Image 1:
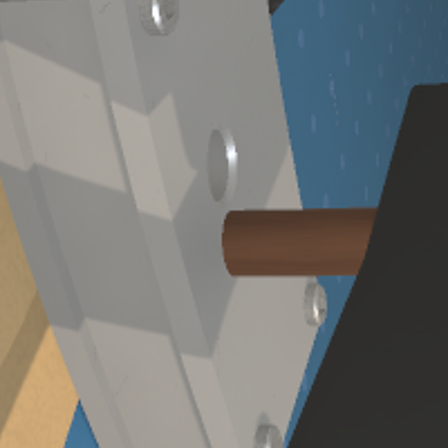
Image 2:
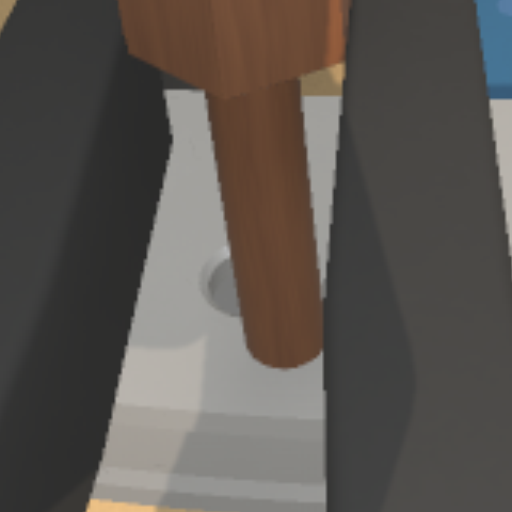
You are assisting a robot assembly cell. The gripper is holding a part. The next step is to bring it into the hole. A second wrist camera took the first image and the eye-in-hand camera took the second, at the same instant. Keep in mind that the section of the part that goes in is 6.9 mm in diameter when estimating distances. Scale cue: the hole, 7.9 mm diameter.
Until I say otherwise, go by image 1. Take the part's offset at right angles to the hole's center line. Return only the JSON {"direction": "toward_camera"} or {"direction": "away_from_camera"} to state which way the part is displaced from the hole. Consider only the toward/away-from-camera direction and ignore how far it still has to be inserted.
{"direction": "toward_camera"}

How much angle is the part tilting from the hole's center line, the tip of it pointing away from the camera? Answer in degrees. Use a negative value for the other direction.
-1.1

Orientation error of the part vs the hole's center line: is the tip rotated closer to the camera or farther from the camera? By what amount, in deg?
closer, 1.1 degrees
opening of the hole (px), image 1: (222, 165)
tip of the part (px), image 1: (233, 243)
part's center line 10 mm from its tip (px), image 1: (325, 242)
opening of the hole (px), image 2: (250, 278)
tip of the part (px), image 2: (285, 337)
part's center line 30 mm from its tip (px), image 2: (252, 85)
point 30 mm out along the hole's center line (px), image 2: (214, 40)
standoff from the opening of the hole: 0.003 m
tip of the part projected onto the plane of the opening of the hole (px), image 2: (288, 356)
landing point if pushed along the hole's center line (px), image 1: (207, 243)
